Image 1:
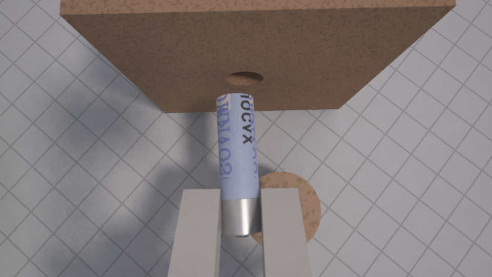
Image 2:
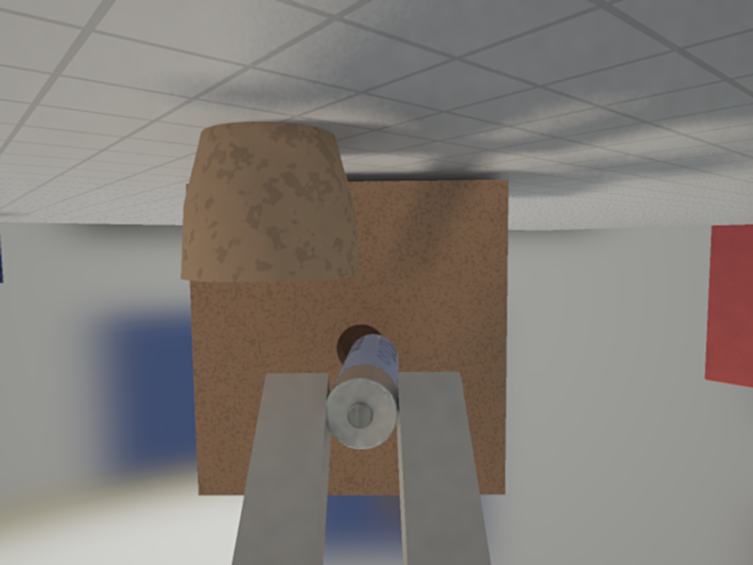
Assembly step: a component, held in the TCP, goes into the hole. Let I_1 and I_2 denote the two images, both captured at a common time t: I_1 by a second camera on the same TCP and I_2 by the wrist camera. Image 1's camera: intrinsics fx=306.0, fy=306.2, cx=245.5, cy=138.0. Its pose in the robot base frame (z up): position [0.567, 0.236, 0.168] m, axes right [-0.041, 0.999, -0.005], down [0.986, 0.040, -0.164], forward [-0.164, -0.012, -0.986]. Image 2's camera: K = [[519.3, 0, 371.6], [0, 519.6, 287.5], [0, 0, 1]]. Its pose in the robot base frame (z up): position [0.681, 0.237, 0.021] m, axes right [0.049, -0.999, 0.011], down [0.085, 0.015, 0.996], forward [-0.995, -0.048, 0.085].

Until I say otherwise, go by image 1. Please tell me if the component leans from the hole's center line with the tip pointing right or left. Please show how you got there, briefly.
Tip at [234, 98]
50 mm back along its center line: [242, 232]
If it were straight, that would be at [236, 233]
The difference has a component of 5.4 px right
At about 2.79 px/mm, that's 5.4 / 2.79 = 1.9 mm
Its back end leans asin(1.9 / 50) = 2° that way, so its tip points left
=> left

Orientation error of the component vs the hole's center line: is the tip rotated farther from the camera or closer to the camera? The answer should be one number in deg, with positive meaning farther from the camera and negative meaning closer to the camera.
0

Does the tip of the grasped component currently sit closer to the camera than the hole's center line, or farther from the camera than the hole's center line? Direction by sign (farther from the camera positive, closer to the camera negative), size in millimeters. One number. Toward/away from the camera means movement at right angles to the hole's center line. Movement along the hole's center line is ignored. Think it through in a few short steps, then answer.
Tip at [234, 98], hole at [244, 78]
Gap along the axis ≈ 8.1 mm
Pushed straight in, it lands at [234, 78]
Its miss has a component of 1.1 px closer to the camera
Scale that way ≈ 0.91 px/mm
Offset = 1.1 / 0.91 = 1.2 mm
=> -1.2
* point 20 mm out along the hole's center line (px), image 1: [245, 128]
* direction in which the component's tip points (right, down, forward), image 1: [-0.06, -0.99, 0.16]
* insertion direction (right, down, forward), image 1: [-0.02, -0.99, 0.16]
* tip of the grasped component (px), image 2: [373, 358]
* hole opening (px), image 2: [361, 348]
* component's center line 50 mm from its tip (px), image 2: [360, 414]
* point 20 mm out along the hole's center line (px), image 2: [358, 363]
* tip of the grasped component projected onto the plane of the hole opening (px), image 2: [373, 352]
